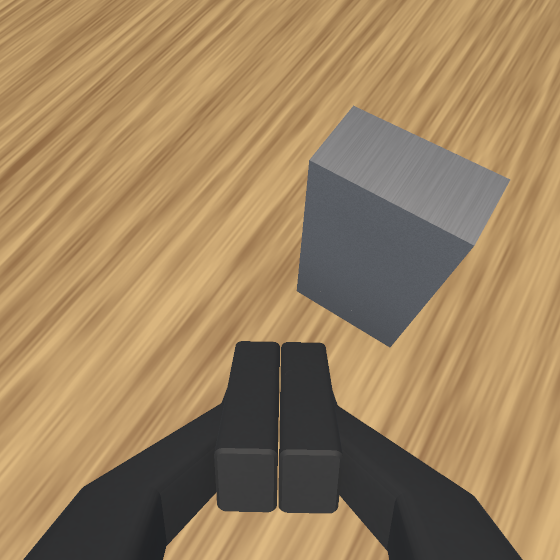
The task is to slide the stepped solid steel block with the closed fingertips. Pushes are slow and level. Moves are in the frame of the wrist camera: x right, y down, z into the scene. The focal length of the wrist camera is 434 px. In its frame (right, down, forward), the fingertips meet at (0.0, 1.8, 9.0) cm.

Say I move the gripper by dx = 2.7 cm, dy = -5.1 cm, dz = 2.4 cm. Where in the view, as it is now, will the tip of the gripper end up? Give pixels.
(381, 153)

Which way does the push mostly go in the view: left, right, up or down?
up

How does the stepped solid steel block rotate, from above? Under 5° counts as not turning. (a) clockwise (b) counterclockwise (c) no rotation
a
